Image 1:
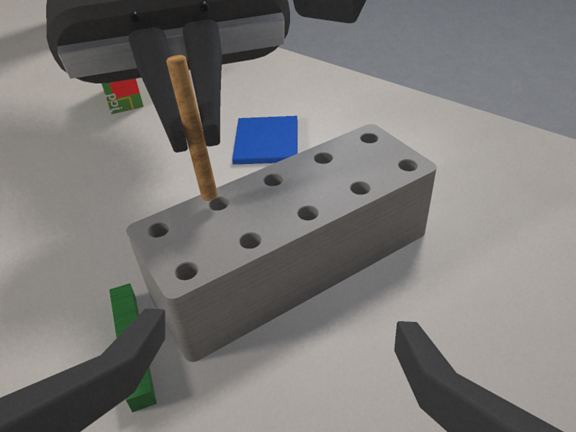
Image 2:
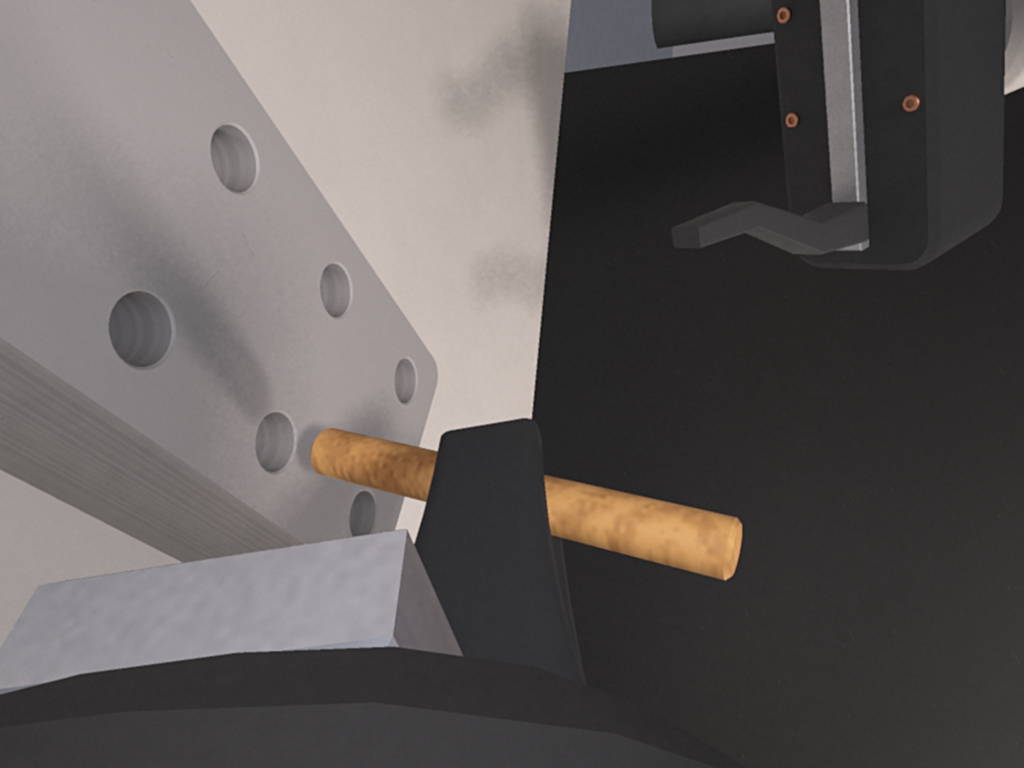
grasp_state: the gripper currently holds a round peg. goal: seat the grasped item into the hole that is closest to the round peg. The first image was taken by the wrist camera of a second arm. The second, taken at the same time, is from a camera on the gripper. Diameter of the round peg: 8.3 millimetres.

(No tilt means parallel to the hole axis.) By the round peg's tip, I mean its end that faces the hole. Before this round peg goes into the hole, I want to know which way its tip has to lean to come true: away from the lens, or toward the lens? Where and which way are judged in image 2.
Toward the lens
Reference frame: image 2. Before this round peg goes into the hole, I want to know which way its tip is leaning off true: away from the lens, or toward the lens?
Away from the lens
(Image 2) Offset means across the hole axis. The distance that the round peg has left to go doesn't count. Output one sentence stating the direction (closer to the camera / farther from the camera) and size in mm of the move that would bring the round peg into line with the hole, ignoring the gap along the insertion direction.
Move it 4.0 mm closer to the camera.
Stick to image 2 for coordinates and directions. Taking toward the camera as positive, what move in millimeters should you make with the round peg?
4.0 mm
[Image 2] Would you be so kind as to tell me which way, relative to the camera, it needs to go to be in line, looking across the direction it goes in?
Toward the camera
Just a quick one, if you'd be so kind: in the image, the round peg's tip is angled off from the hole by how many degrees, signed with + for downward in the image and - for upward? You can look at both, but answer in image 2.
-8°
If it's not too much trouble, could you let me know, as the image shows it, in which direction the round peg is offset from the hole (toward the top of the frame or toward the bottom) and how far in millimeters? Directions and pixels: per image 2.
Toward the bottom of the frame, 1.1 mm
